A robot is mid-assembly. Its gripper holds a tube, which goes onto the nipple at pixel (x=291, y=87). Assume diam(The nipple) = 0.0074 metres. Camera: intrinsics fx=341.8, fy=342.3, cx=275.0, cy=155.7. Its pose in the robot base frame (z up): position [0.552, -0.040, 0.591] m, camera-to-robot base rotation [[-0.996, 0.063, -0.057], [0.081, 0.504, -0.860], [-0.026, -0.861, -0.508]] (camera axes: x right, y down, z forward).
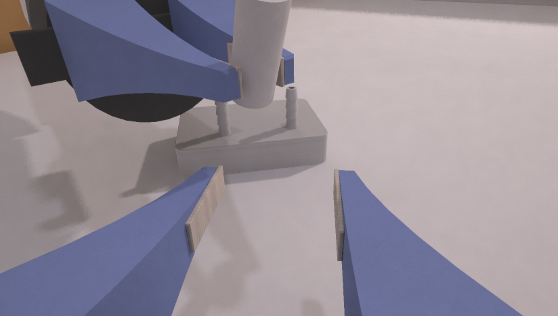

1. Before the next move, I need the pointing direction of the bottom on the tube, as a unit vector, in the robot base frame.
[0.15, -0.30, -0.94]
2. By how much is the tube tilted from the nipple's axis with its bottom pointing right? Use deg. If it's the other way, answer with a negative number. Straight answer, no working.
-10.3
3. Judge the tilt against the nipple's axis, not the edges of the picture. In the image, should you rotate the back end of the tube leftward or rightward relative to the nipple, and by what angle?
Leftward, 10.3°
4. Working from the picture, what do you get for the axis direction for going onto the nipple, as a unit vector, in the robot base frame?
[0.00, 0.00, -1.00]
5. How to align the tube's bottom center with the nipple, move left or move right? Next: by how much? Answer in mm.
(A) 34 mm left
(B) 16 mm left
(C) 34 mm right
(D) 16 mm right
D
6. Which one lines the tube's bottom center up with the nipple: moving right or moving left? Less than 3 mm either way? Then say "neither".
Right
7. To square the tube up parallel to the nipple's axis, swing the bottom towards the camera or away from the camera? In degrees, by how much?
17.1 deg towards
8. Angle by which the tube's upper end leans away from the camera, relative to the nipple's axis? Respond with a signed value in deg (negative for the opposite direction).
-17.1
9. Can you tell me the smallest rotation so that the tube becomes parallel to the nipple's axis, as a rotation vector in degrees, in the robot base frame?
[18, 9, 0]
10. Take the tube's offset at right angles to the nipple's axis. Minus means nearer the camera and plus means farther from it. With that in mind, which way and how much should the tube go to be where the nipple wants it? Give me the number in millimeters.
+93 mm
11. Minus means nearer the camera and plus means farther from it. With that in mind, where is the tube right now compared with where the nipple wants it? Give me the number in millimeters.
-93 mm
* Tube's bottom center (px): (251, 95)
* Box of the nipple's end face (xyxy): [286, 86, 296, 89]
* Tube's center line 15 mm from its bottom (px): (257, 48)
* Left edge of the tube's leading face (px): (229, 92)
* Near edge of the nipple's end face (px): (291, 89)
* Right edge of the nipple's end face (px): (296, 87)
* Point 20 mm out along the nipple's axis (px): (291, 52)
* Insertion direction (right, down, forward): [0.03, 0.86, 0.51]
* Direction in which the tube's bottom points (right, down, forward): [-0.15, 0.67, 0.73]
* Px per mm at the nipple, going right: 1.8
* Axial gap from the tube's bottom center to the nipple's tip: 31 mm
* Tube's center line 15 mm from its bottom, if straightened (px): (248, 41)
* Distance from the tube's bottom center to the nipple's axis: 94 mm
